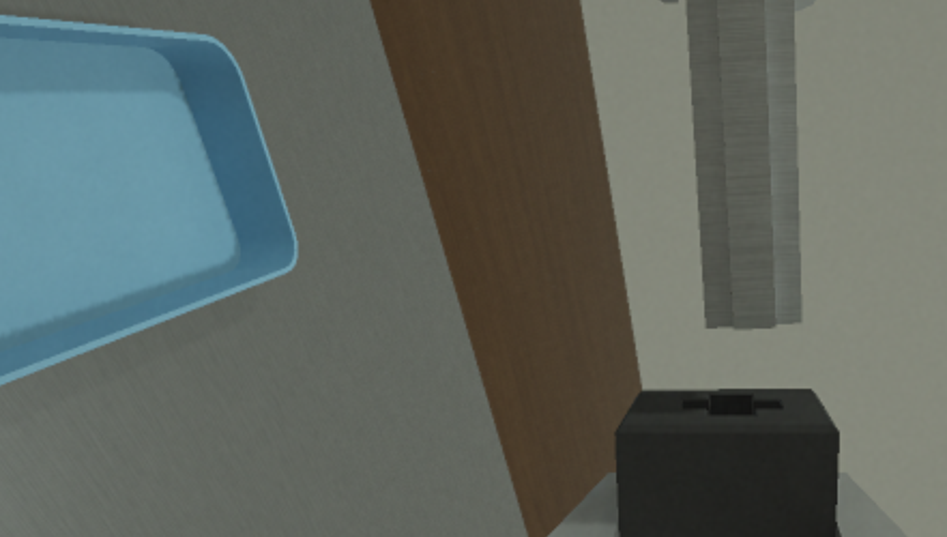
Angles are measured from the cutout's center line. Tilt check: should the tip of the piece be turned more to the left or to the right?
left

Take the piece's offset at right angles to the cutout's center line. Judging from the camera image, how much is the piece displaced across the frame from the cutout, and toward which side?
3.1 mm toward the right
